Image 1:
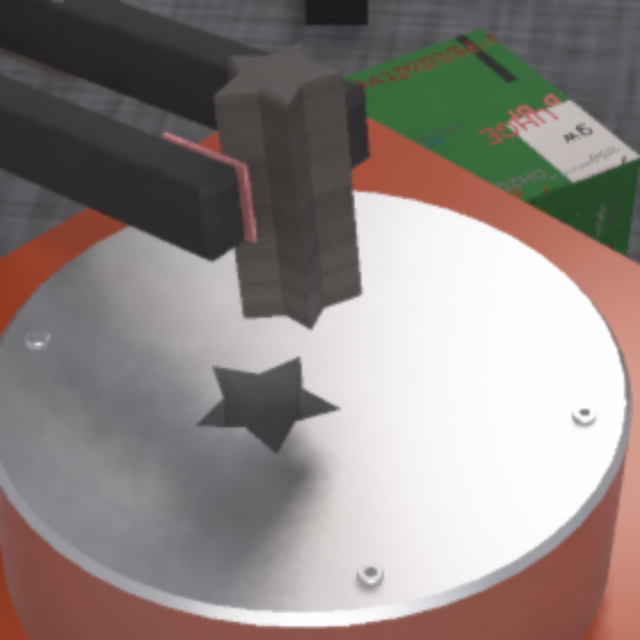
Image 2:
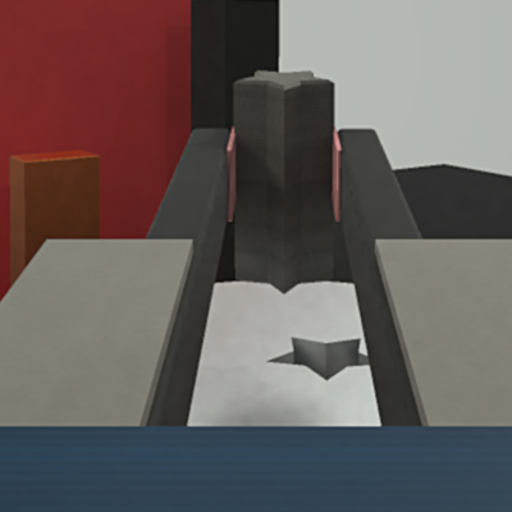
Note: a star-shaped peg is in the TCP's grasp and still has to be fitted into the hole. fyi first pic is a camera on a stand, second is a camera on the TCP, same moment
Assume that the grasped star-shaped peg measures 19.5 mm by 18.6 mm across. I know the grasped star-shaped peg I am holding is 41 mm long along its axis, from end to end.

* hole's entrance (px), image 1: (265, 401)
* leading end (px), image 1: (299, 299)
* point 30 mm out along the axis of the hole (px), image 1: (261, 258)
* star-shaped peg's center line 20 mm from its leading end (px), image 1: (287, 192)
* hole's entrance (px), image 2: (326, 355)
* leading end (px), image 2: (284, 275)
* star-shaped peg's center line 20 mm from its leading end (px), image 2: (284, 180)
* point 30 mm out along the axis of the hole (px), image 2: (327, 209)
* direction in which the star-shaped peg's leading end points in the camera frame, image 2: [0.00, 0.99, 0.15]
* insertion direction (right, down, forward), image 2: [-0.01, 1.00, 0.03]
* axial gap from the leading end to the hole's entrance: 16.4 mm
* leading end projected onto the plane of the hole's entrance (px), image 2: (283, 355)
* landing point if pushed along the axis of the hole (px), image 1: (300, 375)
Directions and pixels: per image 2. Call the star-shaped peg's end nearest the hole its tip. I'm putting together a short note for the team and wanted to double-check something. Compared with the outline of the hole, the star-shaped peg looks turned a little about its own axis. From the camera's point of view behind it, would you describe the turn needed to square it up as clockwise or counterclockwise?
Clockwise
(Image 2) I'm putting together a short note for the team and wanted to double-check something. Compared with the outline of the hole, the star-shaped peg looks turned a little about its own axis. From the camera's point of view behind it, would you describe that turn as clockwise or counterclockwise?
Counterclockwise
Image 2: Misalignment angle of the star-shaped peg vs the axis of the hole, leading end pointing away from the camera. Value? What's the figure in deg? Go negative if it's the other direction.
7
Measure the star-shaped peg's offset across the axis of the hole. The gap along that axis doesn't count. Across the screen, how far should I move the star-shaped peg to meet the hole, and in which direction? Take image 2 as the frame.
8.7 mm to the right
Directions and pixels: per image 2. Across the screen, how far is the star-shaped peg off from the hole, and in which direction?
8.7 mm to the left
